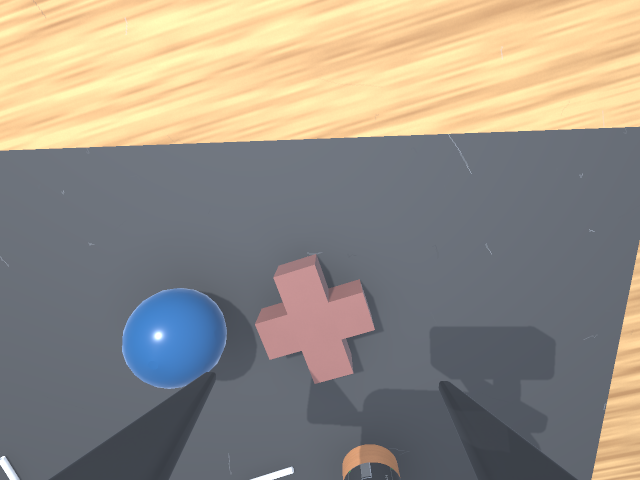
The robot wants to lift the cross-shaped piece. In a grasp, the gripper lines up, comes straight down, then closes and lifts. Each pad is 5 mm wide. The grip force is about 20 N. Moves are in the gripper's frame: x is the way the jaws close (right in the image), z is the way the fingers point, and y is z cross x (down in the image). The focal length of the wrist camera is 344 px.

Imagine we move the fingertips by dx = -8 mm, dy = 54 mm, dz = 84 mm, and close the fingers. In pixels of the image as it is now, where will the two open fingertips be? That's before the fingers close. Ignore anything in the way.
[249, 367] and [378, 372]

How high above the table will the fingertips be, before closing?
9 mm

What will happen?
It slips out as the fingers close.
